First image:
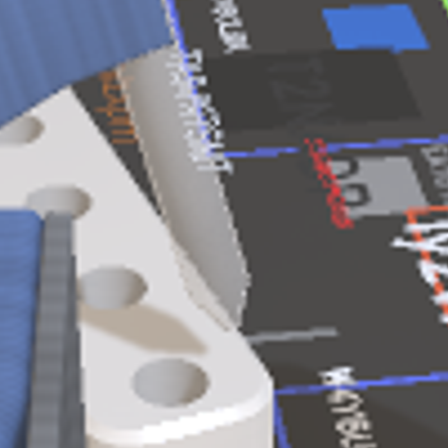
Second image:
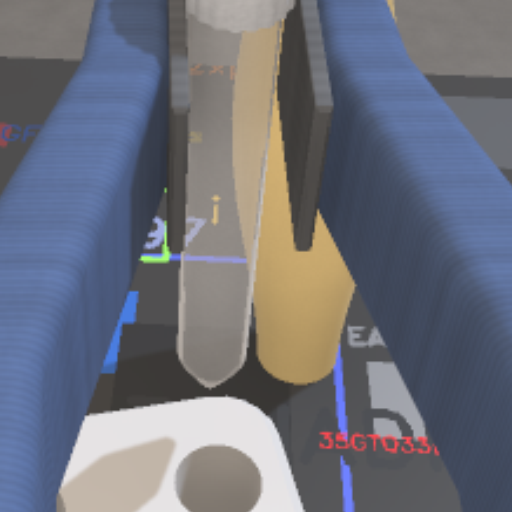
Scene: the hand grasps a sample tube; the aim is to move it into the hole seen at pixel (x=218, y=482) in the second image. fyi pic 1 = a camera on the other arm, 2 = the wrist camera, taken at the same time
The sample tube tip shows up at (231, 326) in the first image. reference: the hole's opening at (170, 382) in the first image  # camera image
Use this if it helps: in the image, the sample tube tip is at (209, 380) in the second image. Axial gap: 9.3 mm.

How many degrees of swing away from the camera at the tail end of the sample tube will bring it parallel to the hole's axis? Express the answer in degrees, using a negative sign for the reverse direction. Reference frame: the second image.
14
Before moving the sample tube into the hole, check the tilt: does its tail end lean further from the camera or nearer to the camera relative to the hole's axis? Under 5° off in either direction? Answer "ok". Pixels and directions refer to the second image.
Nearer
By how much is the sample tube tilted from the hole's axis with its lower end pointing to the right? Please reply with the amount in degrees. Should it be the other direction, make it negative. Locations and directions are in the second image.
-1
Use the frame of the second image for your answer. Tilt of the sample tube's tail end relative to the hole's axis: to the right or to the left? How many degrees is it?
Right, 1°
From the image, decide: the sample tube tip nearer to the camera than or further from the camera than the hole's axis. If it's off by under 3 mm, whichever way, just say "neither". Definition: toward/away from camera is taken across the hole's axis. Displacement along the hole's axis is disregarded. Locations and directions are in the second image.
Further
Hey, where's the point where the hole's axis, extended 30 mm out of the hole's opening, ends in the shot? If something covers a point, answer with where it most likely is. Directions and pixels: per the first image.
(168, 235)
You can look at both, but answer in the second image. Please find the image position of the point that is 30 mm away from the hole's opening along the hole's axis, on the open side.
(223, 333)
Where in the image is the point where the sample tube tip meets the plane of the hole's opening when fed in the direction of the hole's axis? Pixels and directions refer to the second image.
(208, 422)
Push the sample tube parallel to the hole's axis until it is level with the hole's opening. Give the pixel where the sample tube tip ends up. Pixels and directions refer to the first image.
(230, 370)
